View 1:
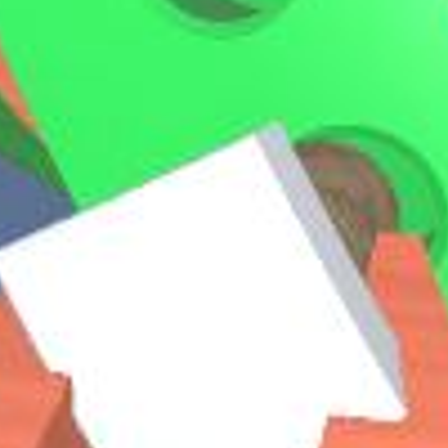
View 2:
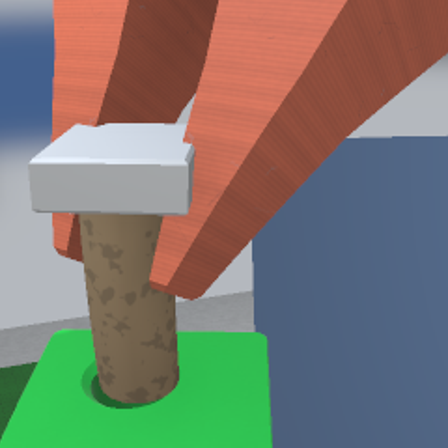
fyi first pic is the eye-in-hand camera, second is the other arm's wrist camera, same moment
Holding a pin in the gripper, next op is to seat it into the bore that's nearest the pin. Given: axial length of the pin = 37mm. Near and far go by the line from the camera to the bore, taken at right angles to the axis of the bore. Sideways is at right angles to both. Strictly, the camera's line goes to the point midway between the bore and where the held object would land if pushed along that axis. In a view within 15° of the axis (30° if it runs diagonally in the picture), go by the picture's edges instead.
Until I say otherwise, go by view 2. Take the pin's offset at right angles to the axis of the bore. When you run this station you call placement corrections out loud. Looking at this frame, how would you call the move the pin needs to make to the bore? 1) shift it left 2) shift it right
1
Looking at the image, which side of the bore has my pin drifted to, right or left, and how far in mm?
Right, 1.4 mm
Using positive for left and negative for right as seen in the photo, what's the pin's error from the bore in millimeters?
-1.4 mm
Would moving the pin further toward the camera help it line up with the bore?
No
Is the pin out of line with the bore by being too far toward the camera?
Yes
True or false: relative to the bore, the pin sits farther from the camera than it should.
False
